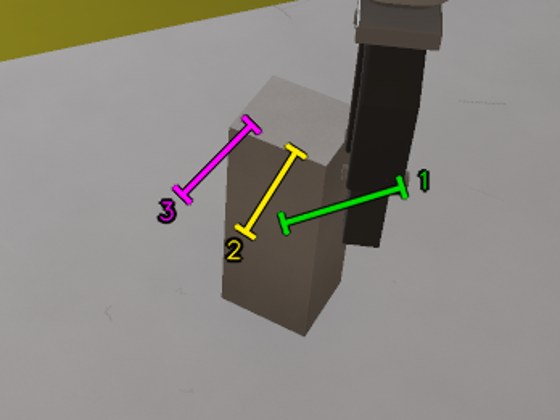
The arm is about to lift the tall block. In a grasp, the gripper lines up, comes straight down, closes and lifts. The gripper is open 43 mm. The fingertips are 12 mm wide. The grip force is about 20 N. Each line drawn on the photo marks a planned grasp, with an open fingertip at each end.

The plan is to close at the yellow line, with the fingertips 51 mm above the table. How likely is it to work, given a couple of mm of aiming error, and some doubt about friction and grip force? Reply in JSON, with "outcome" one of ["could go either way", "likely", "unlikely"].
{"outcome": "likely"}
